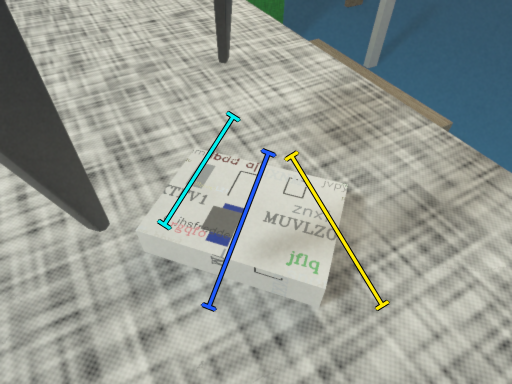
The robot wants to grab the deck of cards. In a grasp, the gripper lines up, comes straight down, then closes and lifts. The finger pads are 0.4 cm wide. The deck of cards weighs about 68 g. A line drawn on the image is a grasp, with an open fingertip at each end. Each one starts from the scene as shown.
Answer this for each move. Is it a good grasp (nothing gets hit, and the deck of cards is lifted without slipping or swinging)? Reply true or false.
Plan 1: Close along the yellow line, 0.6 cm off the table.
false
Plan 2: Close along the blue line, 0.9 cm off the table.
true
